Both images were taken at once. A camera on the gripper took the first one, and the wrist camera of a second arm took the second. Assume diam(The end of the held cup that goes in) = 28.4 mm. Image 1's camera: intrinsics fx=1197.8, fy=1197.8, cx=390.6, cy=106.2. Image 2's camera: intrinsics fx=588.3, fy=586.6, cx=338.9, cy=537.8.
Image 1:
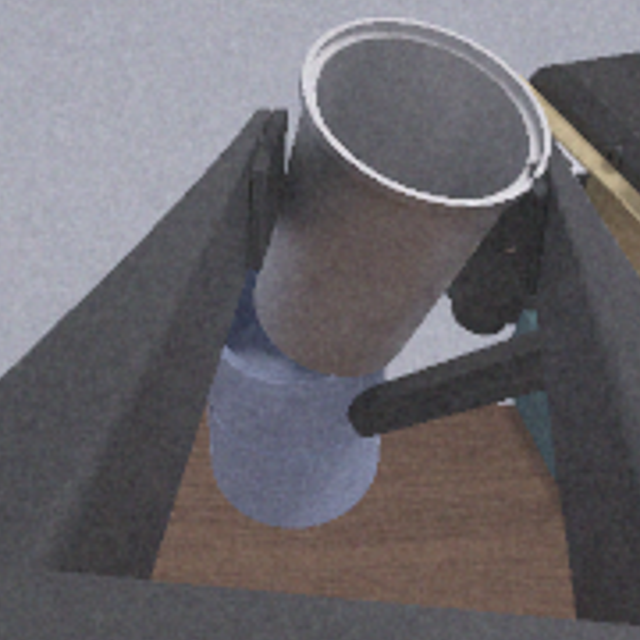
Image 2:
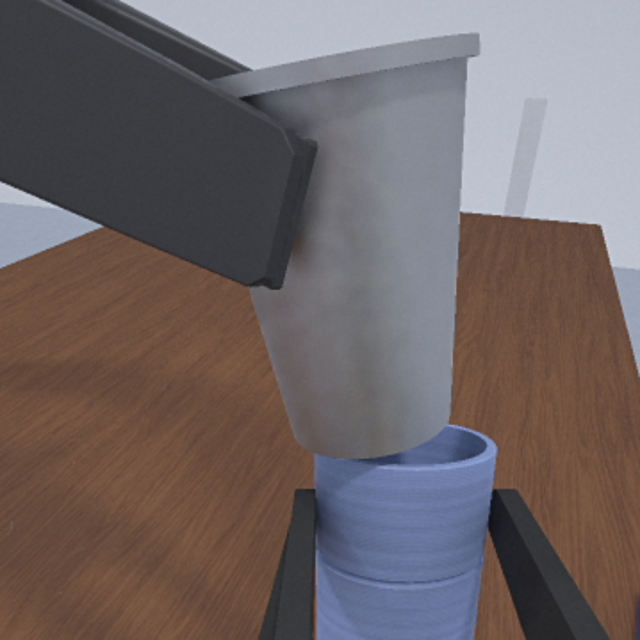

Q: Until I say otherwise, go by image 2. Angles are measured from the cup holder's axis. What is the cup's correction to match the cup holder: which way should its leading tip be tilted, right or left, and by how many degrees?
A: Left, 8 degrees
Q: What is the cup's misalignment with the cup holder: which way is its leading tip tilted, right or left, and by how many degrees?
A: Right, 8 degrees
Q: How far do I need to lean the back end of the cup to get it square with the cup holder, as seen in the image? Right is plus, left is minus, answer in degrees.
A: 8°
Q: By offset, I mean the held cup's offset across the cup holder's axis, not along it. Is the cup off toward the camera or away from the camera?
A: toward the camera
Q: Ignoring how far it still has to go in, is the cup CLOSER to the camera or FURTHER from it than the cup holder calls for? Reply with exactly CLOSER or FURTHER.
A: CLOSER
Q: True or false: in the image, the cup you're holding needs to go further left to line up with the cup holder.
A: False
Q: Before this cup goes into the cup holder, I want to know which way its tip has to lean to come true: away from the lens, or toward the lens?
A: Toward the lens
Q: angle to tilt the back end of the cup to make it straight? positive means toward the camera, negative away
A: -13°
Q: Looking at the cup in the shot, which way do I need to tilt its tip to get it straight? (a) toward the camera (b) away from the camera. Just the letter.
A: a
